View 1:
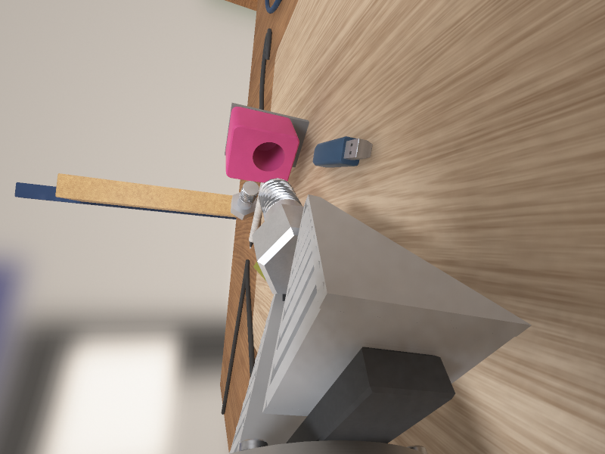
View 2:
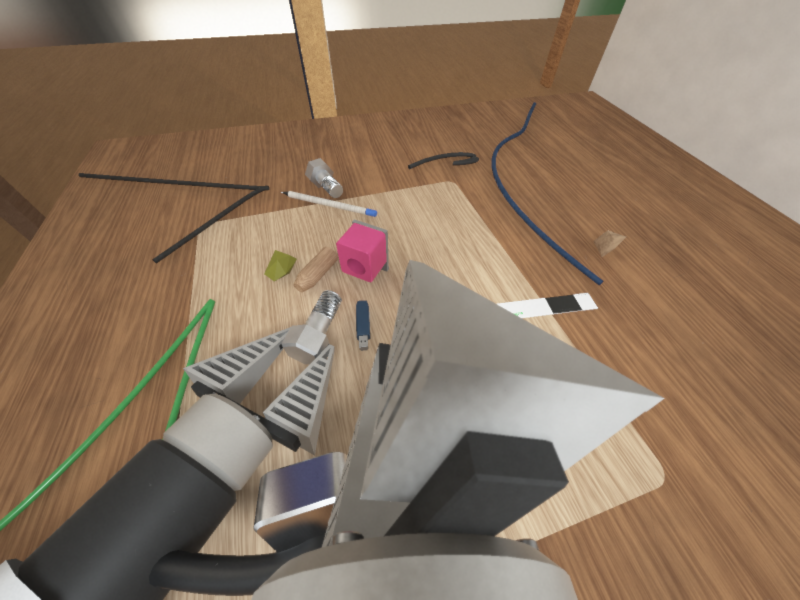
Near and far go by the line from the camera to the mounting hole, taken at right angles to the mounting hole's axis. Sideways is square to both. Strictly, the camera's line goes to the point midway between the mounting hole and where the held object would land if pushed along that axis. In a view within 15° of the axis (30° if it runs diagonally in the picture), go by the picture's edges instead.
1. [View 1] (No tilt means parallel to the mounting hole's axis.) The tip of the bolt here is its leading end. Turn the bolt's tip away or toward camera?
toward
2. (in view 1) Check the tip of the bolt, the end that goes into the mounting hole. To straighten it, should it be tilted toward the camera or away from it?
Toward the camera
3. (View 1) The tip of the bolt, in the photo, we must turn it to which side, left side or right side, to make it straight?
right
